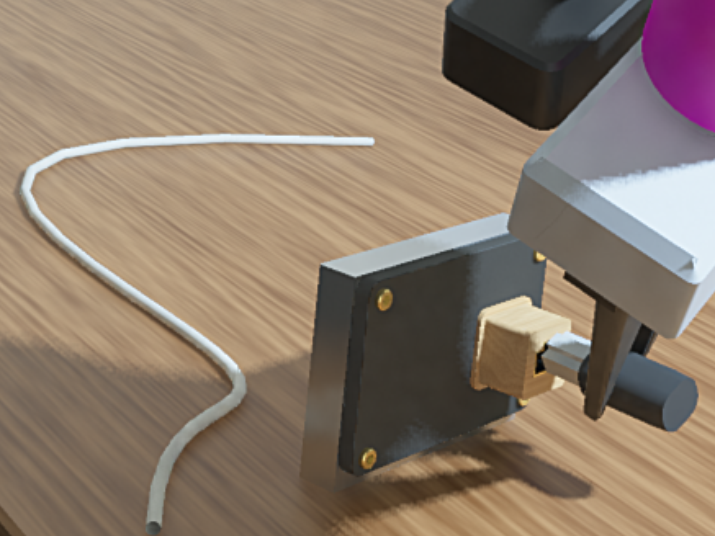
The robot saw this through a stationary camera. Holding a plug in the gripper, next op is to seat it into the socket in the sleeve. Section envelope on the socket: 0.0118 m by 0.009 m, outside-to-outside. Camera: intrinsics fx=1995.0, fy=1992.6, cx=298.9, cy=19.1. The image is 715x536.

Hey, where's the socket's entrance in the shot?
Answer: (547, 359)
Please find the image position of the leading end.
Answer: (555, 351)
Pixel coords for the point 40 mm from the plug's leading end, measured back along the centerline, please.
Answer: (664, 398)
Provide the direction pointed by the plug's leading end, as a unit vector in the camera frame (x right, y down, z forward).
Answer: [-0.67, -0.21, 0.71]
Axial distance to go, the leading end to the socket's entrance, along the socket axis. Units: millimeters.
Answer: 2 mm
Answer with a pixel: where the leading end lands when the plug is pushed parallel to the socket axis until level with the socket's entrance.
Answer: (549, 349)
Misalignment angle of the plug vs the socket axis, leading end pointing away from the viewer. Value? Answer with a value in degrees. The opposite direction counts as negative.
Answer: 5
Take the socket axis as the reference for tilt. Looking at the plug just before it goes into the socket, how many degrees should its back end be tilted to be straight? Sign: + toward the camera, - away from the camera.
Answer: -5°
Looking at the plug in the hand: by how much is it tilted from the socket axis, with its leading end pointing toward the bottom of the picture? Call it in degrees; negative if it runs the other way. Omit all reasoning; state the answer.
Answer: -3
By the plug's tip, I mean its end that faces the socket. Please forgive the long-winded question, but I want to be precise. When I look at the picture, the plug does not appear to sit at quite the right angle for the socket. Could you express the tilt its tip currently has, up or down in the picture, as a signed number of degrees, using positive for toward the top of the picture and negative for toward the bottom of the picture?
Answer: +3°
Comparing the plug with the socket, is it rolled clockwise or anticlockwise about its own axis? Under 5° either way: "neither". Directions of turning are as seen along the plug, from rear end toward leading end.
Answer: anticlockwise
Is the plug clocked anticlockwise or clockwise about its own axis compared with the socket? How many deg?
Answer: anticlockwise, 30°
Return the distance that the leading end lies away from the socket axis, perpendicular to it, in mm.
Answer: 3 mm
